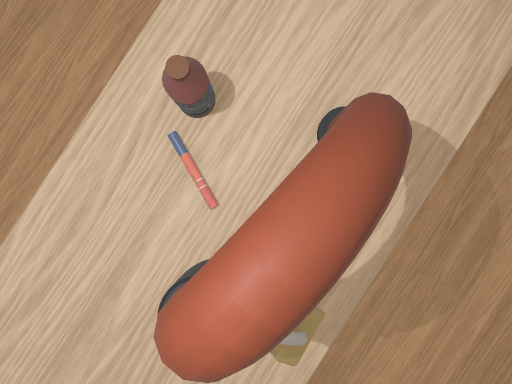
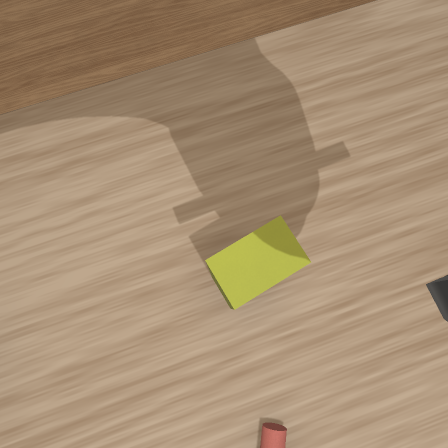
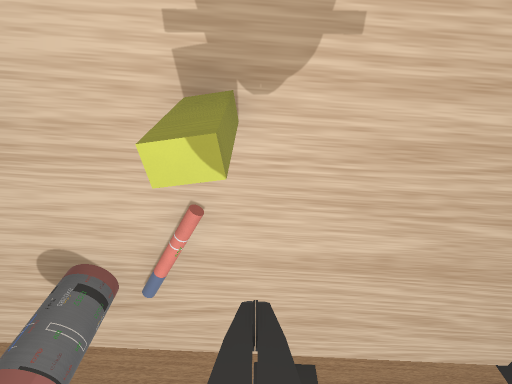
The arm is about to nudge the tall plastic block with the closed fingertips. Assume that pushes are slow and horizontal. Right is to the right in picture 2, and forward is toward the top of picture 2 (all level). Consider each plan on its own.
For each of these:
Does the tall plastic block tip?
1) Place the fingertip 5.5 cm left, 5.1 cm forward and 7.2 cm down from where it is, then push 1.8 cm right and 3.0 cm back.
Yes
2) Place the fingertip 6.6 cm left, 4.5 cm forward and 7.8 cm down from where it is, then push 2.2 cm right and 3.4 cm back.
Yes
